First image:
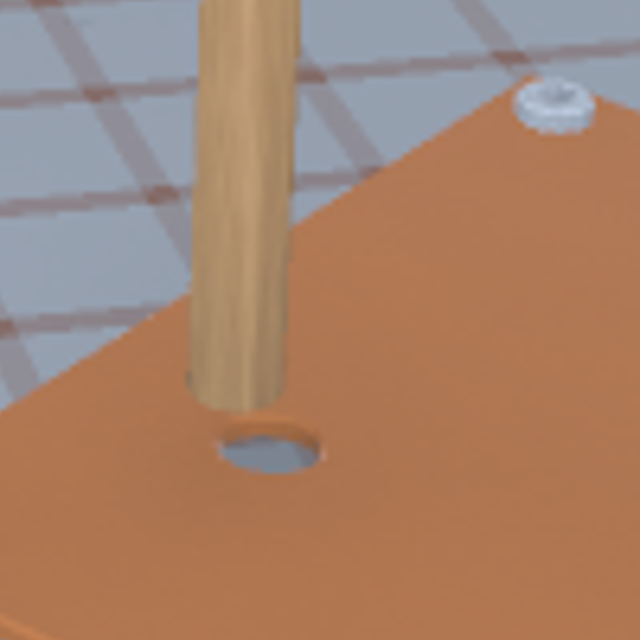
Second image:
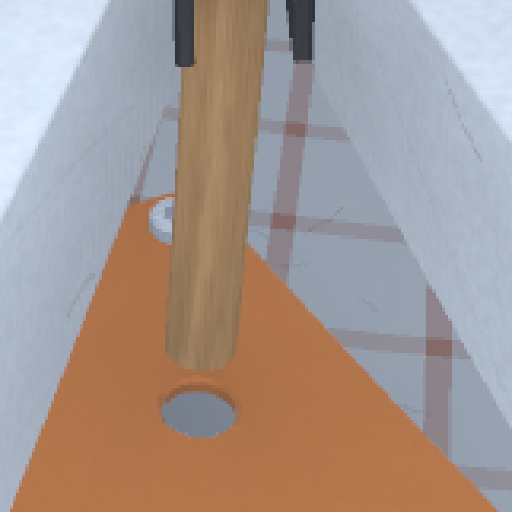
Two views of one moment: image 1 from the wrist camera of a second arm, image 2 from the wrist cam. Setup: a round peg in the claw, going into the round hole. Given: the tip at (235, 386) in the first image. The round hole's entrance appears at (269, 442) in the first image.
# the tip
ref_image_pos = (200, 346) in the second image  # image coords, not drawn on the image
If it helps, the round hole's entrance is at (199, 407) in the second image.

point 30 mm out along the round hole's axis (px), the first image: (297, 43)
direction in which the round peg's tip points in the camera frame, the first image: [0.02, 0.90, 0.44]
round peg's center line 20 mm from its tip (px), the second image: (214, 174)
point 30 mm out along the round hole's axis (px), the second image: (222, 154)
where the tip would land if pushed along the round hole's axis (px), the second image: (197, 383)
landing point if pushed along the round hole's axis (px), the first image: (231, 451)
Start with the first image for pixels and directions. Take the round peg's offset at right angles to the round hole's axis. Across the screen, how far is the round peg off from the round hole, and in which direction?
3 mm to the left
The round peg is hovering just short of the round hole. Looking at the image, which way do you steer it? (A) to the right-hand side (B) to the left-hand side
A
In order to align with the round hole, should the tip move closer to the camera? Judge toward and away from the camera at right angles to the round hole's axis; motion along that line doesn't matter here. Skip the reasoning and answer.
no
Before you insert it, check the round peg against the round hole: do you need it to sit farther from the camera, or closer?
Farther
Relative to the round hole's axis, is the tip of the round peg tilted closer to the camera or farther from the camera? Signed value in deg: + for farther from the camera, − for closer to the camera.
1
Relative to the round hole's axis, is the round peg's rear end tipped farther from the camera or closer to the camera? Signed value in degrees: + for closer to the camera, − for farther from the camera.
1
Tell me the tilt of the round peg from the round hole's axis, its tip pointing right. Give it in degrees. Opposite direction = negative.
1
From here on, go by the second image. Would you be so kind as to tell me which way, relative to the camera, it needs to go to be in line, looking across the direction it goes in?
Toward the camera
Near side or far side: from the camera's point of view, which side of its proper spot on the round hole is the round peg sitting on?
Far side
